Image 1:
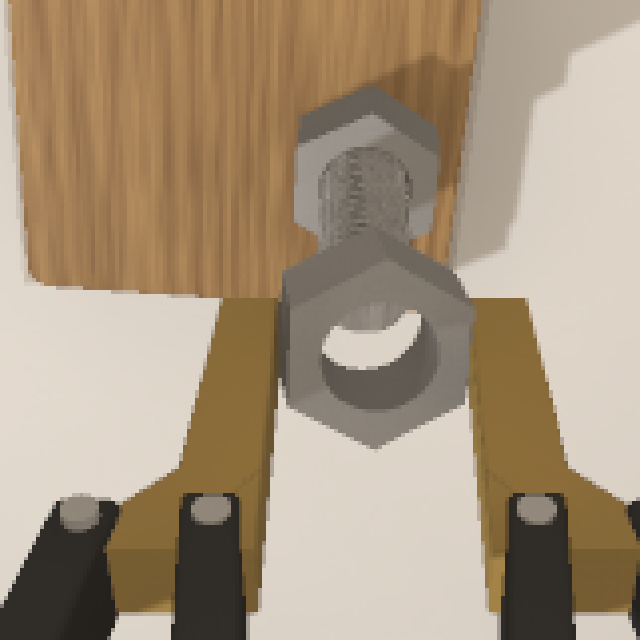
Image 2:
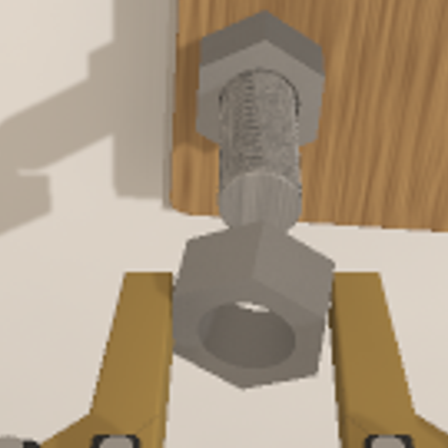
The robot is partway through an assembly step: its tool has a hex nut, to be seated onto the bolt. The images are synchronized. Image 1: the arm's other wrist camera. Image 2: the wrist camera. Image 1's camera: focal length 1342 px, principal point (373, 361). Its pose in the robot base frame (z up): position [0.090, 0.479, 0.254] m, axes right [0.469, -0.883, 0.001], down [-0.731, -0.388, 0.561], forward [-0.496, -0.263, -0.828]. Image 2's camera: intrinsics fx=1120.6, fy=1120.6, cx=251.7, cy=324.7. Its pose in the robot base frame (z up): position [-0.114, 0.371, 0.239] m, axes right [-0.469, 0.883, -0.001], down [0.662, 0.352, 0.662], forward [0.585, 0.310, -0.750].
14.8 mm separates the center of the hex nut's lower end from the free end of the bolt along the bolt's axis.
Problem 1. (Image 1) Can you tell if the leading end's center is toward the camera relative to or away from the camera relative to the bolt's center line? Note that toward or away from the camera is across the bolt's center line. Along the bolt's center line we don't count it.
toward
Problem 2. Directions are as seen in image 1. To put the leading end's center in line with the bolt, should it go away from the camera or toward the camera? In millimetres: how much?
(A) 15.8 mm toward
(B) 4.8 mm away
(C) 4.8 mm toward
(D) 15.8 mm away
B
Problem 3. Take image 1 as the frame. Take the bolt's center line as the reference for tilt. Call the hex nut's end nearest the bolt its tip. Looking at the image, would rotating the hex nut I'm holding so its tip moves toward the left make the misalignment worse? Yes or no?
Yes
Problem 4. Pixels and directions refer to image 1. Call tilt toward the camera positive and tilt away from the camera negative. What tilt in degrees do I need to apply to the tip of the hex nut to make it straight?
+7.8°
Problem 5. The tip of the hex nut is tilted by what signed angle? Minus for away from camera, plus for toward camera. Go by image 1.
-7.8°
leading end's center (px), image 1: (366, 318)
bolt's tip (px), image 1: (364, 293)
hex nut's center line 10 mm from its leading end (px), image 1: (376, 347)
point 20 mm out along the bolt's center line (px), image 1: (363, 364)
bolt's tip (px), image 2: (260, 207)
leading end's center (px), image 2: (258, 278)
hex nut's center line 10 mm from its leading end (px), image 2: (249, 320)
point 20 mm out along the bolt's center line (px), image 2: (260, 276)
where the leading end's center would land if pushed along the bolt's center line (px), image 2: (258, 228)
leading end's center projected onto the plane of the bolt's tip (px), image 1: (366, 267)
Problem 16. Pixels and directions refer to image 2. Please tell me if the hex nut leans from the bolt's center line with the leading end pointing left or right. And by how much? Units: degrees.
right, 8.7 degrees
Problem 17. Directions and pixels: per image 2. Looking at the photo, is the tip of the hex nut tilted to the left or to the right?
To the right.
